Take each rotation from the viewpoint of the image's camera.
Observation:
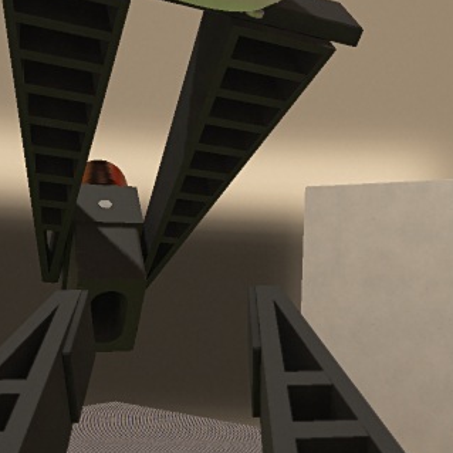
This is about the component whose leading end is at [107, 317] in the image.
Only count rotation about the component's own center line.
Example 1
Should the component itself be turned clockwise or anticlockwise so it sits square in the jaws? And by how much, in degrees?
Clockwise, 6°
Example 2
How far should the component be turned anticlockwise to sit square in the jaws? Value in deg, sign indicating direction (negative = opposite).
-6
